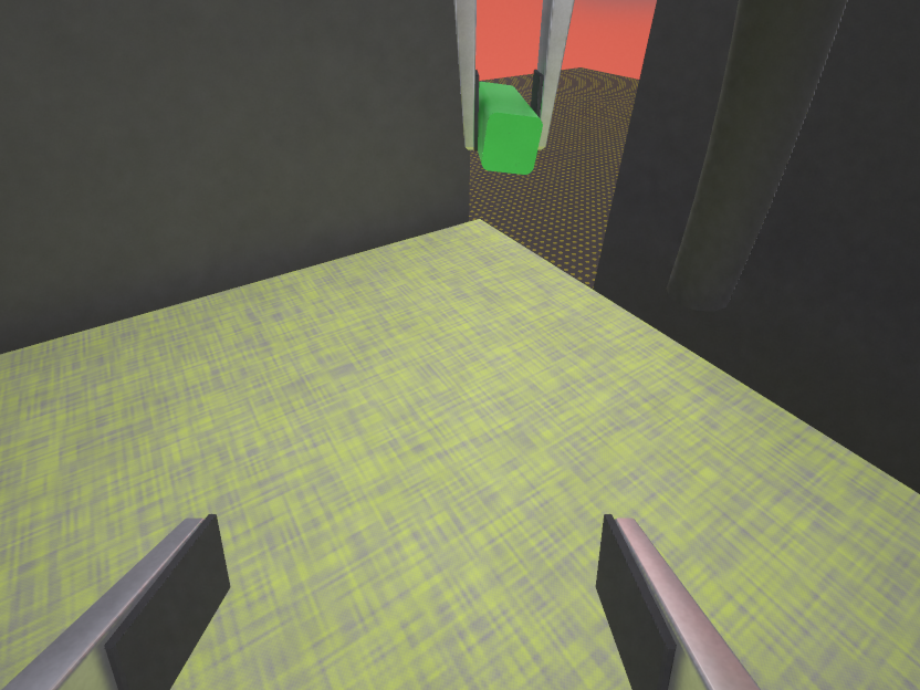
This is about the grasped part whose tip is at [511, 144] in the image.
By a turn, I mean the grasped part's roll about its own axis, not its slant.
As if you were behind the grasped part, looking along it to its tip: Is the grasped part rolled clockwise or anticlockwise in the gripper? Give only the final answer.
Anticlockwise
